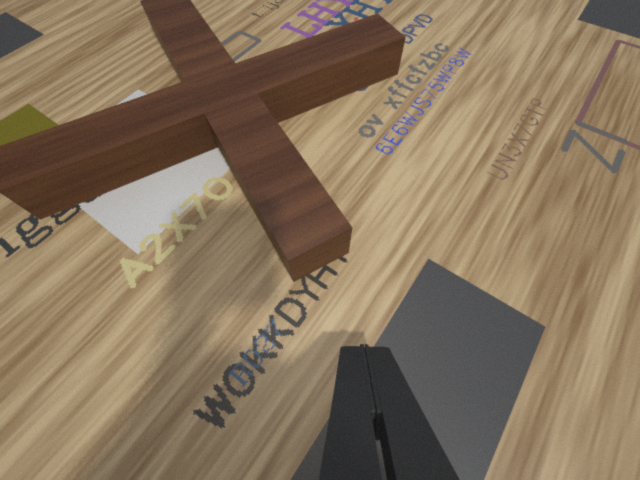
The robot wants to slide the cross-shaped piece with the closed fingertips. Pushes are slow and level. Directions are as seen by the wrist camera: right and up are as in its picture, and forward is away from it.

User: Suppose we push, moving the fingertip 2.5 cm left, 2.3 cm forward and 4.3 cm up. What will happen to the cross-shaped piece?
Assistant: It slides along with almost no turn.

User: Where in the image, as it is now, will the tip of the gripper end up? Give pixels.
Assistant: (282, 205)

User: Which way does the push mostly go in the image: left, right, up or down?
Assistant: up

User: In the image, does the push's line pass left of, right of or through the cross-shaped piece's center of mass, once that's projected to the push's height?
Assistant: Through it
